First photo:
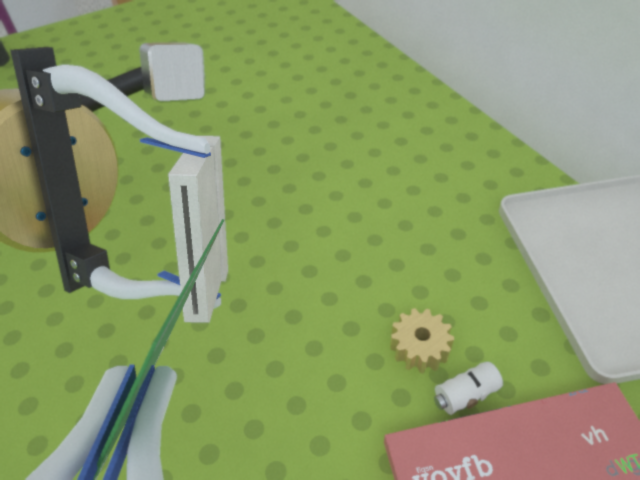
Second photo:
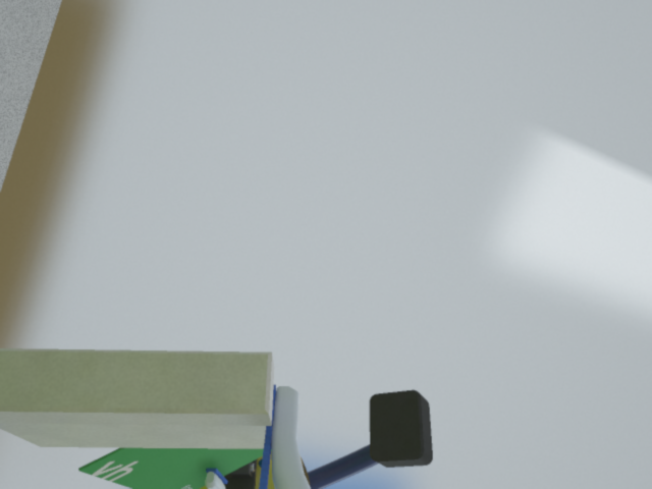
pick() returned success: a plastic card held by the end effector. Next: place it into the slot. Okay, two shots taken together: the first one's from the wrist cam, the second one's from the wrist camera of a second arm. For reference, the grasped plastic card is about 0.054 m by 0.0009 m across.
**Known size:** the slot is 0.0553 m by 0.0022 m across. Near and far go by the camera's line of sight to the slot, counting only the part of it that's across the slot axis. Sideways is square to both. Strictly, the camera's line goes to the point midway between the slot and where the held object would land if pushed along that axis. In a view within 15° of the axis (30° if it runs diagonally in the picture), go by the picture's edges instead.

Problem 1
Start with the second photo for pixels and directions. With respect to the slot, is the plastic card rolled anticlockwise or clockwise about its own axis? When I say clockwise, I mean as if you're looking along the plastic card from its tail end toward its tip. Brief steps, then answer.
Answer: Across its tip, its midline runs from (82, 467) to (238, 390)
Matched to the slot, that would run from (82, 429) to (243, 426)
So it's rolled about 26° clockwise
So: Clockwise

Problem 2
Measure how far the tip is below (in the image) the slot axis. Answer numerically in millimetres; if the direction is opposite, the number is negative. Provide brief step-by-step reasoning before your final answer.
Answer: Tip at (162, 427), slot at (160, 429)
Gap along the axis ≈ 16.1 mm
Pushed straight in, it lands at (149, 415)
Its miss has a component of 13.9 px toward the top of the picture
Scale that way ≈ 3.65 px/mm
Offset = 13.9 / 3.65 = 3.8 mm
So: -3.8

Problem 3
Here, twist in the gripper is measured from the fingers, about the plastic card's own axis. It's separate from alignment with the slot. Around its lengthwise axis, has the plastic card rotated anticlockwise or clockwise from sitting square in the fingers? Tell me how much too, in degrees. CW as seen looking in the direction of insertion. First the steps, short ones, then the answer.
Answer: Across its tip, its midline runs from (82, 467) to (238, 390)
Square in the fingers, that would run from (82, 429) to (243, 426)
So it's rolled about 26° clockwise
So: Clockwise, 26°
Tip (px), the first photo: (193, 283)
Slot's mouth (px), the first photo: (190, 253)
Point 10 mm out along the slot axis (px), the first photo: (184, 266)
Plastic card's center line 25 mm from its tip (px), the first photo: (176, 314)
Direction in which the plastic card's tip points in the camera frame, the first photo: [-0.02, -0.34, 0.94]
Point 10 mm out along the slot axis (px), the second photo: (168, 436)
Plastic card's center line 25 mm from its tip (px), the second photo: (187, 444)
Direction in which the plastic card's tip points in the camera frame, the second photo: [-0.09, -0.50, -0.86]
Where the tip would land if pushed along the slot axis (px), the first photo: (200, 262)

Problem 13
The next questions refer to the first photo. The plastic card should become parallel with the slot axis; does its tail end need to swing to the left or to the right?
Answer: Right

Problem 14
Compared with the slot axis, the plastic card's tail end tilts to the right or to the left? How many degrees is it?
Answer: Left, 3°

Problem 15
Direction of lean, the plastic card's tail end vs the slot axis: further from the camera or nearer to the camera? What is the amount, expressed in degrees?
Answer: Nearer, 7°

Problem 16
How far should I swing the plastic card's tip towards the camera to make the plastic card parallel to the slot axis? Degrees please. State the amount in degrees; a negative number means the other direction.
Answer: 7
